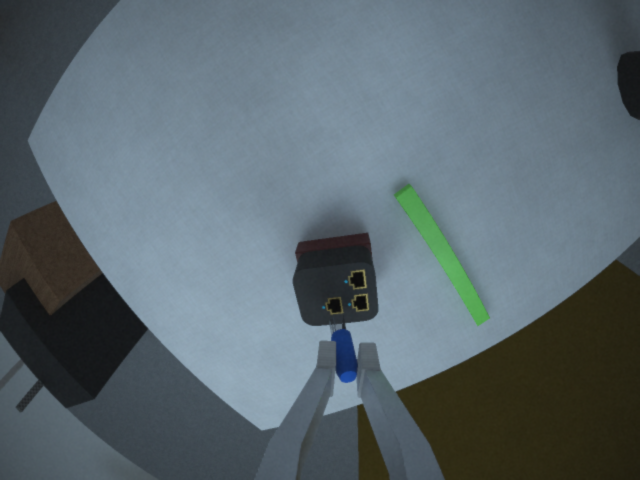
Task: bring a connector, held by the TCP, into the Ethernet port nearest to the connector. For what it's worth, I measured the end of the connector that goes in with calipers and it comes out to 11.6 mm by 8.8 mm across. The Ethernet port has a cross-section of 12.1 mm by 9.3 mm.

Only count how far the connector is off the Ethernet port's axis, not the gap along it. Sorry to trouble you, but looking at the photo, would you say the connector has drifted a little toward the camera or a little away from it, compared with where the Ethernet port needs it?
away
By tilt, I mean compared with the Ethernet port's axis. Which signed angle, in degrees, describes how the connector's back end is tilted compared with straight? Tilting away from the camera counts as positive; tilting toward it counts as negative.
+6°
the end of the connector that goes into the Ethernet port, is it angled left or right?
left
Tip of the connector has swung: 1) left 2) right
1
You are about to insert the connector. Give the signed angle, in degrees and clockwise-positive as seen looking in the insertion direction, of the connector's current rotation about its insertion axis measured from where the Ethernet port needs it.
+12°
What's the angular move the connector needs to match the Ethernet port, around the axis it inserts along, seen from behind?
12 degrees counterclockwise
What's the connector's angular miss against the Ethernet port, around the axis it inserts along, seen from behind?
12 degrees clockwise
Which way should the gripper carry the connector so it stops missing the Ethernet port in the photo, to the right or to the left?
It should carry it to the left.
